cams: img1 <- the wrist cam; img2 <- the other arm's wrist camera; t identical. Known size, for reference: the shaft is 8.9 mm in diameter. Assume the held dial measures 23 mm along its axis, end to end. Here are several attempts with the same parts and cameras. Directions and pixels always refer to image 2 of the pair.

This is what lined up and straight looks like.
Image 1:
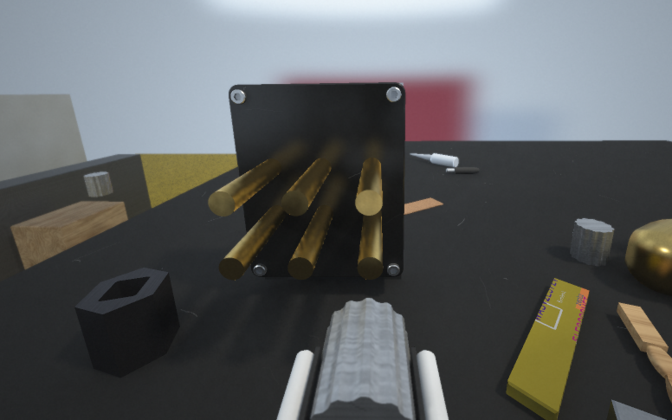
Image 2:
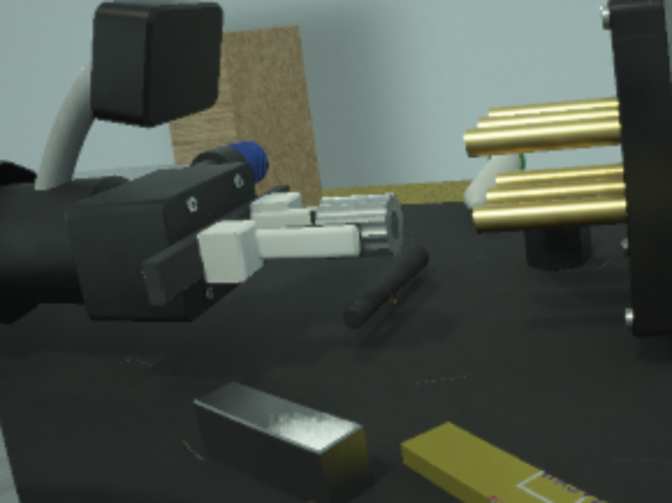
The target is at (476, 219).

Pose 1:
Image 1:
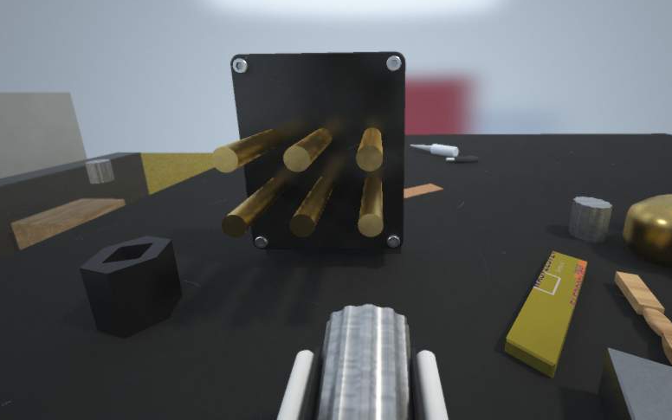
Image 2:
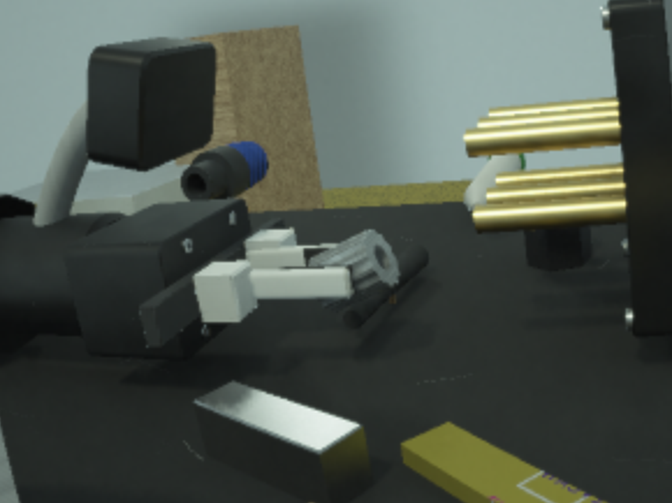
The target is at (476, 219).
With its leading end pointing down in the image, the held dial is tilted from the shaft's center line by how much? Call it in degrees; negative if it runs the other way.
-21

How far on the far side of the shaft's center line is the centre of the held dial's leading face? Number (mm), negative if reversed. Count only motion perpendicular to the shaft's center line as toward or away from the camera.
3.0

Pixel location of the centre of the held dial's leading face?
(382, 257)
